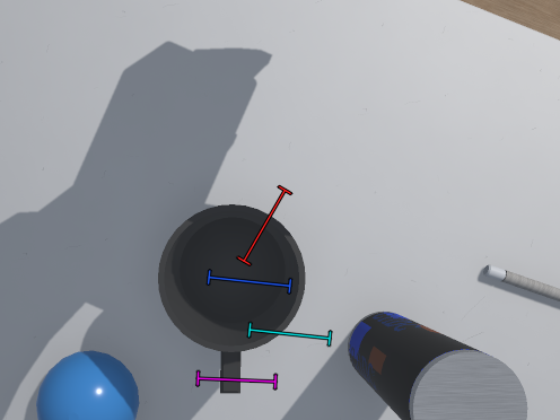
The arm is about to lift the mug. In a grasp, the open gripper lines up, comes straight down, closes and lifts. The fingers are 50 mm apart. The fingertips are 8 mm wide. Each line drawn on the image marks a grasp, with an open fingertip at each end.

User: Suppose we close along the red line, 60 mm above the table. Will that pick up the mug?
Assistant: Yes.
